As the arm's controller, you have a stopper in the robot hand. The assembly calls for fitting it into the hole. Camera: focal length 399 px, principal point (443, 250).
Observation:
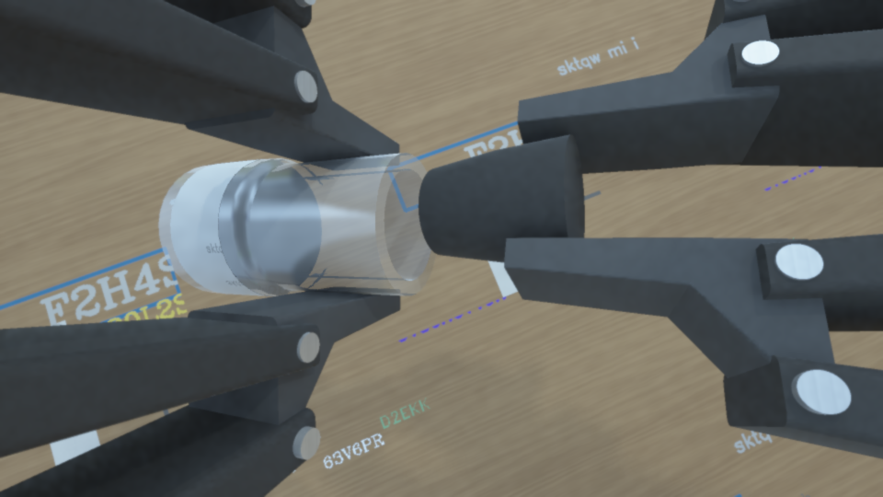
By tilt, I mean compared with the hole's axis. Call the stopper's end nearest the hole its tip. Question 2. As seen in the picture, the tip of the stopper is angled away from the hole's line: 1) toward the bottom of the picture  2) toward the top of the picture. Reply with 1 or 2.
1
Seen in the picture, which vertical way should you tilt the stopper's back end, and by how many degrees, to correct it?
Down, 2°
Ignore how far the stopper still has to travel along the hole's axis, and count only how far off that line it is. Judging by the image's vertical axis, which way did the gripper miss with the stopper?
Up
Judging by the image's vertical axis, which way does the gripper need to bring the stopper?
Down
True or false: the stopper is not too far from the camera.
False
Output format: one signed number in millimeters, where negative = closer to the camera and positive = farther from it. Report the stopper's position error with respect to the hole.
5
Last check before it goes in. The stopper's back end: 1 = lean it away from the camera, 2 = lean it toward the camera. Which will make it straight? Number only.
1
